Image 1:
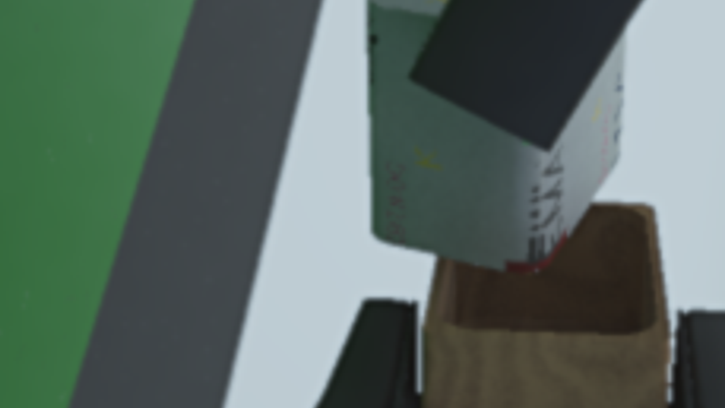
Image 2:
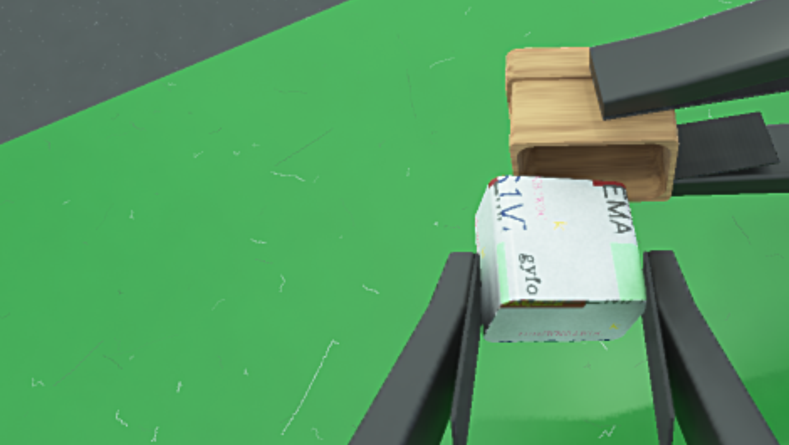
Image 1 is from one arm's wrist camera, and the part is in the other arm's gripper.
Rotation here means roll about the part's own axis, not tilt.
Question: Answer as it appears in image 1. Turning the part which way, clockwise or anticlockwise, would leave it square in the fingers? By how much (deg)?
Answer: 17° anticlockwise

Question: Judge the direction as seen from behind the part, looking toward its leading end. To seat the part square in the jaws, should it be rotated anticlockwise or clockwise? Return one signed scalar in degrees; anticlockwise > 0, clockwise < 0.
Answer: 17

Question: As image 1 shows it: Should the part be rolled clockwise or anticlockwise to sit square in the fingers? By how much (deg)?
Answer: 17° anticlockwise

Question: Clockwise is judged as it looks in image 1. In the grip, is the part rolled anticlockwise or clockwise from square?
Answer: Clockwise
